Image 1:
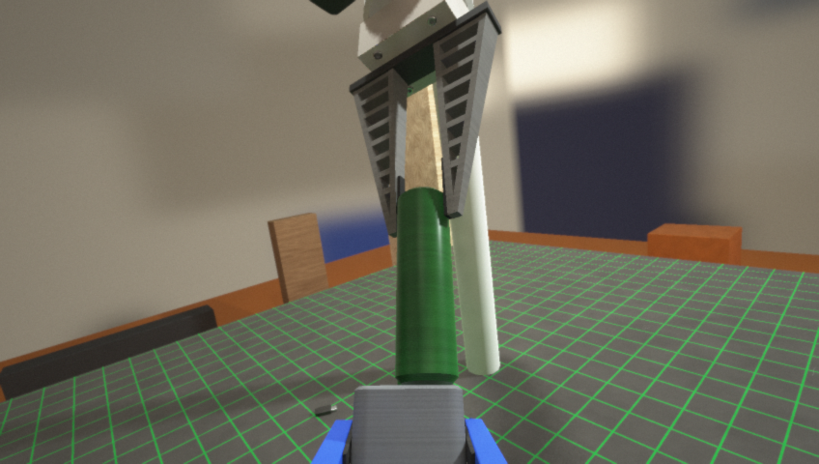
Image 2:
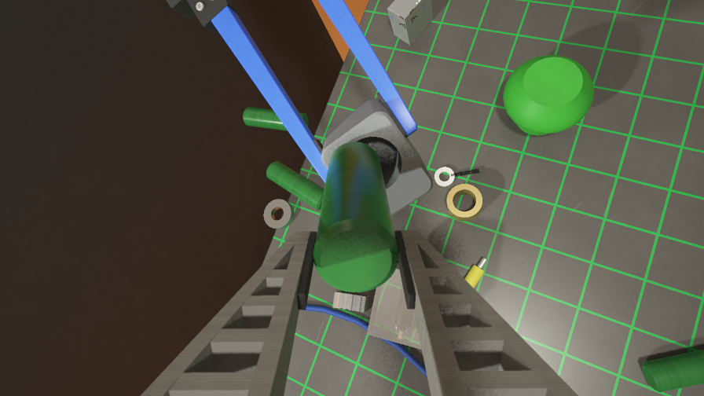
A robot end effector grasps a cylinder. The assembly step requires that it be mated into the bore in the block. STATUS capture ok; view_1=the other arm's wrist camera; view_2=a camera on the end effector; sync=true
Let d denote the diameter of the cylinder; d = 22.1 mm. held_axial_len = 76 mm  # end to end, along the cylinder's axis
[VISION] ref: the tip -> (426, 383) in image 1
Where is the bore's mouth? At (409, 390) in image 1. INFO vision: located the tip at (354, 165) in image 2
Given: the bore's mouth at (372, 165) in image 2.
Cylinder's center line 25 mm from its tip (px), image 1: (425, 313)
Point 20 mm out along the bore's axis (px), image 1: (409, 333)
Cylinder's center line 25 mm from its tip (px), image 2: (354, 186)
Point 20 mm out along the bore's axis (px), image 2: (374, 181)
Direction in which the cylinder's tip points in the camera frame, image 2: [0.00, -0.40, 0.92]
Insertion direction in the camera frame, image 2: [0.00, -0.39, 0.92]
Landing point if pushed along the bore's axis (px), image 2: (354, 164)
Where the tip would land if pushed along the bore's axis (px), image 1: (427, 389)
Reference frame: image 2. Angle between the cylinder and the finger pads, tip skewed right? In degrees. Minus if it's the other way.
-0.2
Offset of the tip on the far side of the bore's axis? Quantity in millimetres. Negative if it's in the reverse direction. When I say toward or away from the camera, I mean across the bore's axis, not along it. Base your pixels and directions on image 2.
-1
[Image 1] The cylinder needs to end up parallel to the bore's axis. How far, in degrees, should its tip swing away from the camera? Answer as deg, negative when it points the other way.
0.6
